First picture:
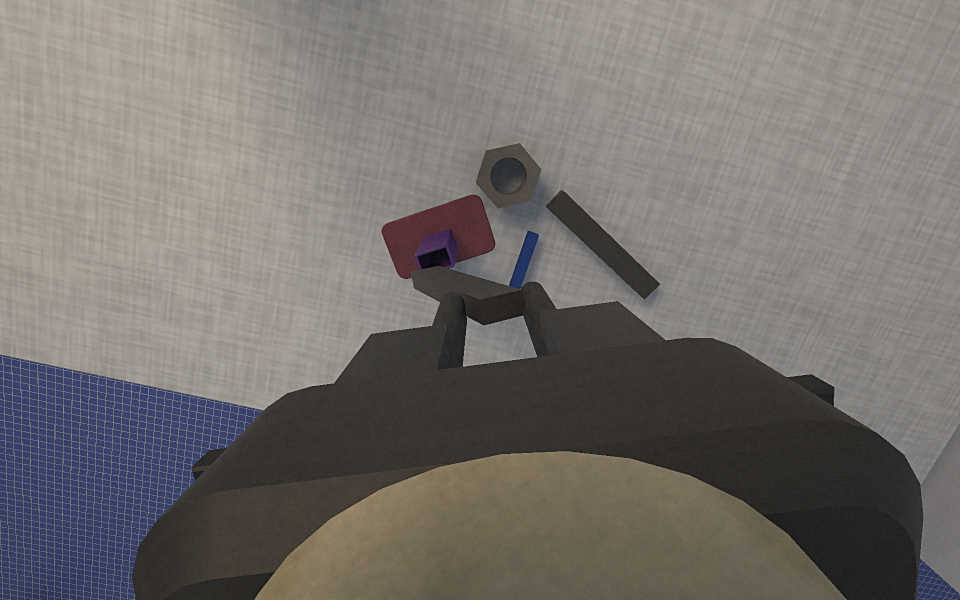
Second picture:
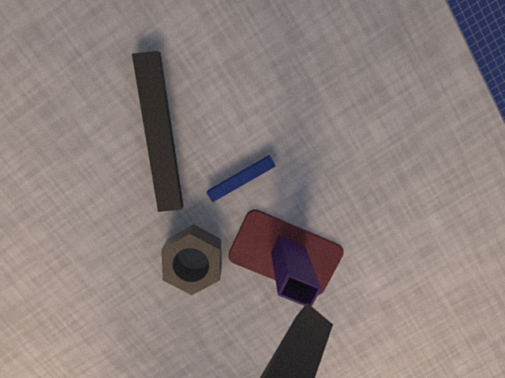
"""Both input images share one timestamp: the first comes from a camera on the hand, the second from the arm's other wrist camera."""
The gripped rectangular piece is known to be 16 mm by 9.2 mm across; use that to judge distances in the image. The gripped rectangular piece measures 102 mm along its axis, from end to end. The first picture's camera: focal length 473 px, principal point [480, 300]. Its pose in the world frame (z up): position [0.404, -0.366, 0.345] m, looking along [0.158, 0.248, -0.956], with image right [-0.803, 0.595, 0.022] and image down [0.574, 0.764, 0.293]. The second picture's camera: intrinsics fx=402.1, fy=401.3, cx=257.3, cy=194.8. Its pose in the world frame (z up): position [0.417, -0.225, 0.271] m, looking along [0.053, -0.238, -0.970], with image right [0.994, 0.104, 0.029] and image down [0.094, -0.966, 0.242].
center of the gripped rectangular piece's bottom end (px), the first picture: [426, 277]
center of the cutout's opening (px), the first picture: [434, 260]
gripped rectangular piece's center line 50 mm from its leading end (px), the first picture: [455, 288]
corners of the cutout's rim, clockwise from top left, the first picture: [417, 256], [445, 247], [452, 264], [423, 274]
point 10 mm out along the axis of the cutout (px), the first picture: [433, 264]
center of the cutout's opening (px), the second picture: [299, 291]
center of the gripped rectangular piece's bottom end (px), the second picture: [314, 320]
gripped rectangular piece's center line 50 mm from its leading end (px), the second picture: [290, 371]
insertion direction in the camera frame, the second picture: [-0.03, -0.24, 0.97]
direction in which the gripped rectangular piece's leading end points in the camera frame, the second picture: [0.31, -0.09, 0.95]
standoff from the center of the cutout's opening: 30.1 mm
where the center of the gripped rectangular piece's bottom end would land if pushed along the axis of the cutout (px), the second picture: [305, 291]
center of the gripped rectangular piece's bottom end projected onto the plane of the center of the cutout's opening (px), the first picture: [430, 264]
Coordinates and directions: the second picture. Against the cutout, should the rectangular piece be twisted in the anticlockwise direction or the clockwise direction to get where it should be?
anticlockwise
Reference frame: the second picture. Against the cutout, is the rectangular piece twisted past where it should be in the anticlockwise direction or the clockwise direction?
clockwise
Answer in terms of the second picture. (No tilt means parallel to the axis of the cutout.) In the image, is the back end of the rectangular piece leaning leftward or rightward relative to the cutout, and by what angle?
Leftward, 17°
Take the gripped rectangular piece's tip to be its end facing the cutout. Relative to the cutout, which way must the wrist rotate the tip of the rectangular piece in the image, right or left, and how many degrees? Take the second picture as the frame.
Left, 17 degrees
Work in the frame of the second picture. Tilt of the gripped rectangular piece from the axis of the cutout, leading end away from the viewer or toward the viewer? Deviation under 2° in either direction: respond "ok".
away
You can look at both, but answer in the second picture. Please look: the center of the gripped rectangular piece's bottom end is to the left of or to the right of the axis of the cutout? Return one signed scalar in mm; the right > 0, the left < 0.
3.3
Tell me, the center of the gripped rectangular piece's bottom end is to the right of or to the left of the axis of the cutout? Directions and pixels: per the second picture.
right
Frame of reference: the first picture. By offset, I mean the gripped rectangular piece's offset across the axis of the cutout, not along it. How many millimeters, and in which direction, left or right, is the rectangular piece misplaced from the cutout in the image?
2.4 mm, left
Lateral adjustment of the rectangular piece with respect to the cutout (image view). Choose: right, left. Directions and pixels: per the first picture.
Right
